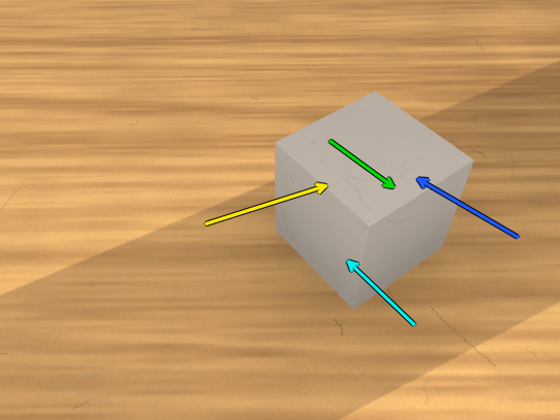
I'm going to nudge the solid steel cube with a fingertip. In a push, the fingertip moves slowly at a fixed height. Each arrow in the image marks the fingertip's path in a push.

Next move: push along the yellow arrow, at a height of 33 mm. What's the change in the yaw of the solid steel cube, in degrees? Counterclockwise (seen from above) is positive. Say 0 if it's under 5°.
0
